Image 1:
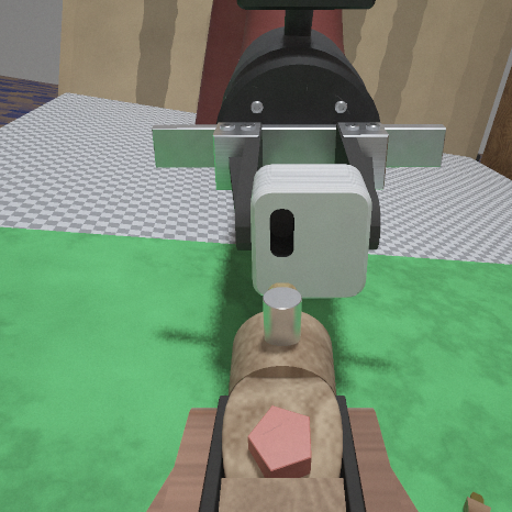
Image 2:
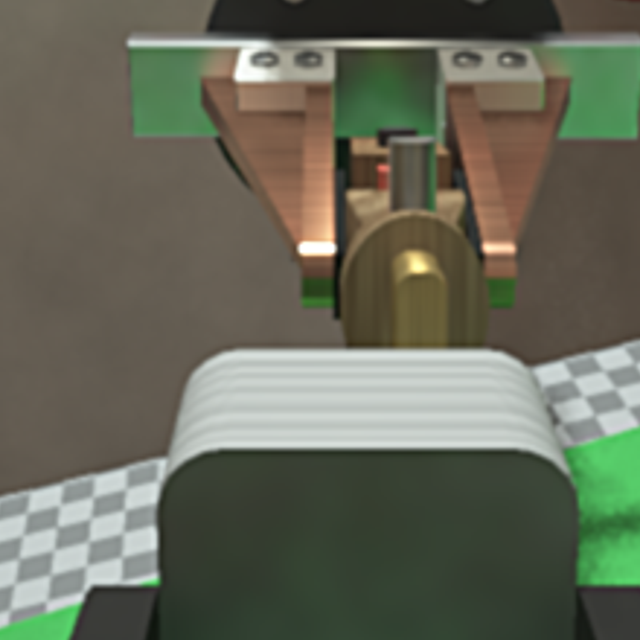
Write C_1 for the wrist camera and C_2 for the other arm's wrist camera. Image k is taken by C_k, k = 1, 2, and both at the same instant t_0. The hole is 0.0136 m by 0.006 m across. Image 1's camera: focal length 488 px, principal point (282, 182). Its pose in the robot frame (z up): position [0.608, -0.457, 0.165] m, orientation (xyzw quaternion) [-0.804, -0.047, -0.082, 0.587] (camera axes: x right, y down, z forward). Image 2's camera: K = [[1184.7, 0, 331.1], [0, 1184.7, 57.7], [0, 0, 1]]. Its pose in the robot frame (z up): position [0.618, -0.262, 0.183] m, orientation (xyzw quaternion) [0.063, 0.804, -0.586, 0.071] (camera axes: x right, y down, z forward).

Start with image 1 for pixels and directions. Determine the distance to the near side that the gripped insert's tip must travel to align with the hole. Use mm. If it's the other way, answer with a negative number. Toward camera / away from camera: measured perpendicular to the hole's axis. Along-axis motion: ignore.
0.0
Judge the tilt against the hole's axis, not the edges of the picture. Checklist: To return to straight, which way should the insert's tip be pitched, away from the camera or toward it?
The tip should be pitched 11° away from the camera.
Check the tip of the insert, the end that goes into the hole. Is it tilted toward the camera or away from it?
Toward the camera
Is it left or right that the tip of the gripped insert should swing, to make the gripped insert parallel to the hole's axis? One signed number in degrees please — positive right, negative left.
0
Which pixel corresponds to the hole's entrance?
(282, 233)
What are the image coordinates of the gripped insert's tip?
(282, 305)
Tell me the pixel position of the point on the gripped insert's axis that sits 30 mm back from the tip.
(282, 467)
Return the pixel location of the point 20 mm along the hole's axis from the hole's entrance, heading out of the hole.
(282, 280)
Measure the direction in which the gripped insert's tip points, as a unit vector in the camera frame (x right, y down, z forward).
[0.00, -0.56, 0.83]
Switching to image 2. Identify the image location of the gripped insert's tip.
(421, 330)
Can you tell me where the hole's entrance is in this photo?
(445, 477)
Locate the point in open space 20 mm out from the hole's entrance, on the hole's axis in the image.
(427, 366)
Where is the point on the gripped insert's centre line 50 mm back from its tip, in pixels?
(397, 246)
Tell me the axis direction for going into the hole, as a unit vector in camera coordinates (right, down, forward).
[0.00, 0.21, -0.98]
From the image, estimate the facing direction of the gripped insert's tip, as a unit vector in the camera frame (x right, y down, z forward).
[0.00, 0.02, -1.00]
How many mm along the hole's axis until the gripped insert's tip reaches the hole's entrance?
28.5 mm
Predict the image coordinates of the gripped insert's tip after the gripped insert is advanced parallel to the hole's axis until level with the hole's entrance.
(446, 477)
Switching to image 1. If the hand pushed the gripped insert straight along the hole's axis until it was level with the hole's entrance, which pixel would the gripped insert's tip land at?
(281, 233)
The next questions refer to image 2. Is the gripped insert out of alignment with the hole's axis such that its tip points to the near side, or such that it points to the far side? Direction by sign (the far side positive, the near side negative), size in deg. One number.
-11
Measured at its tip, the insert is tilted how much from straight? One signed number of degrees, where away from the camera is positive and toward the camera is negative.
-11°
